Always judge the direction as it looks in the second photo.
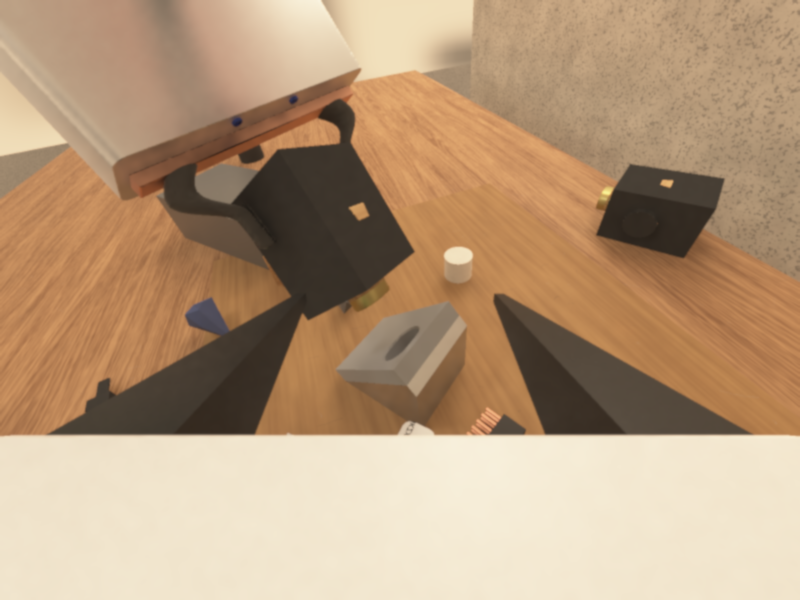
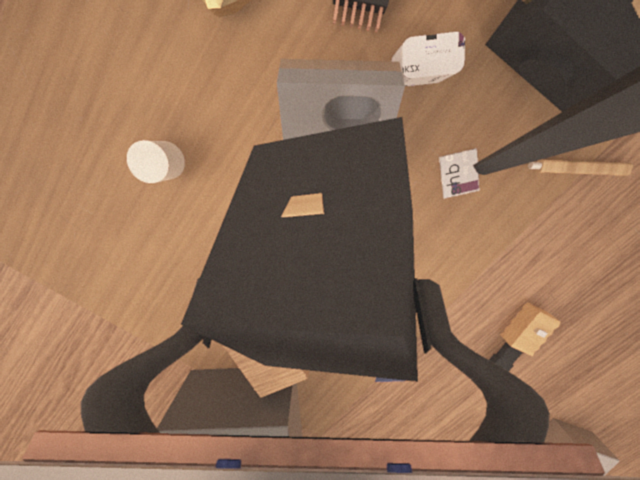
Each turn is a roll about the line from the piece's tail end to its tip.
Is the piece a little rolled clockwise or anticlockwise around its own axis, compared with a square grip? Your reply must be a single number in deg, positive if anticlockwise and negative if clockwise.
+19

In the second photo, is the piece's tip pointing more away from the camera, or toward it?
Away
